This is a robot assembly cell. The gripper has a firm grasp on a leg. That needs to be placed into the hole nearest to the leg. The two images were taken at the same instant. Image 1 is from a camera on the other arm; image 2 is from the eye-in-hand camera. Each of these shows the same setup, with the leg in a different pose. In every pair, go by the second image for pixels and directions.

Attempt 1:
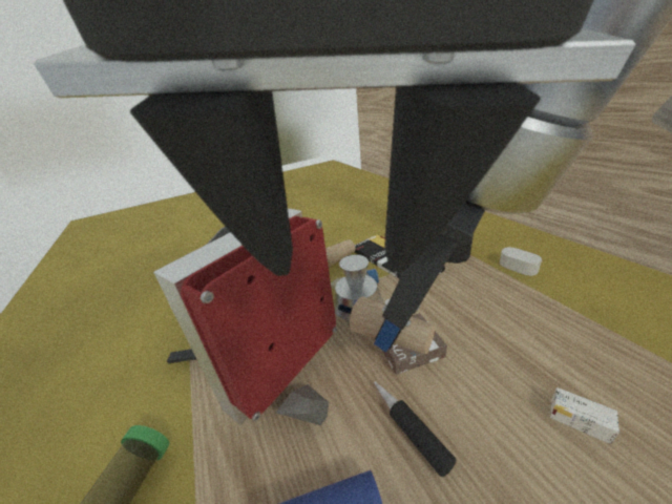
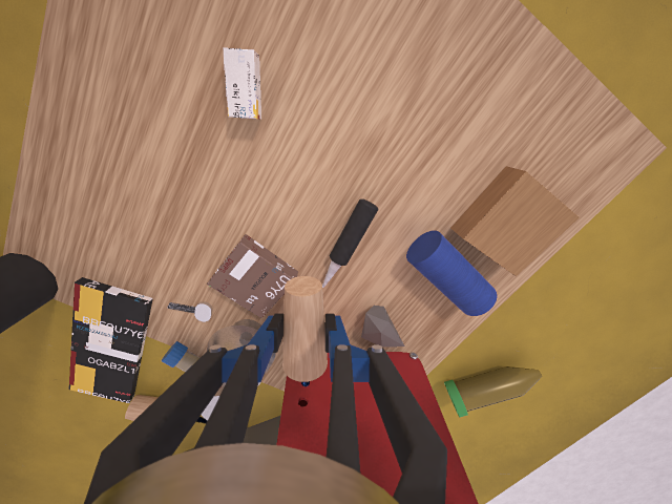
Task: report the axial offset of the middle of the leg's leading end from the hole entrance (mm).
19.7

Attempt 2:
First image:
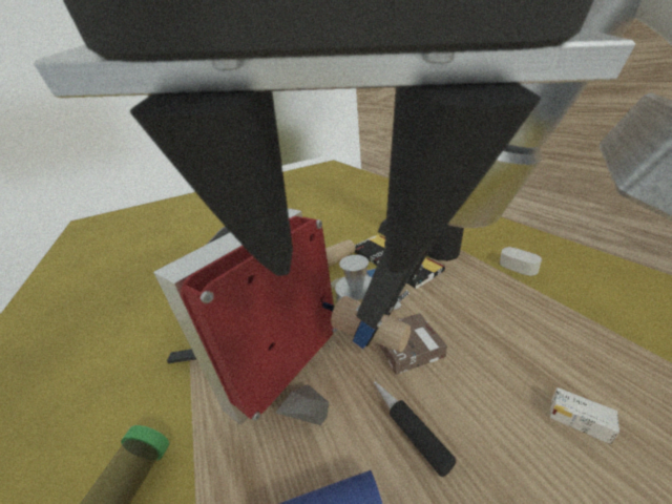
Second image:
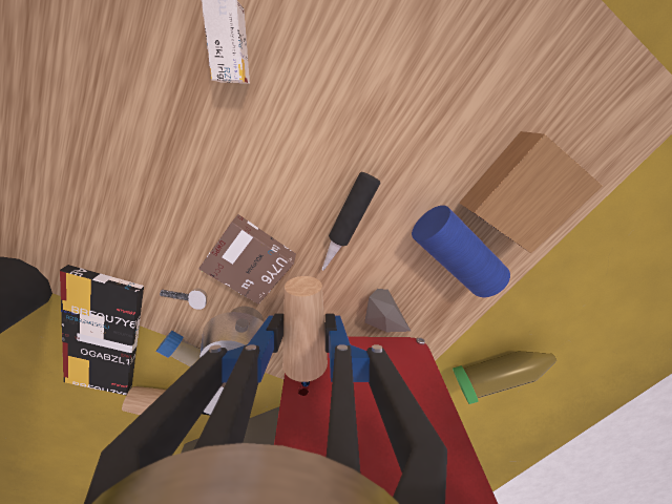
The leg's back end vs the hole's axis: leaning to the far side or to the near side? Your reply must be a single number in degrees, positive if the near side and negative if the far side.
-2
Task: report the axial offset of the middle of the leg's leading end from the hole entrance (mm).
1.3
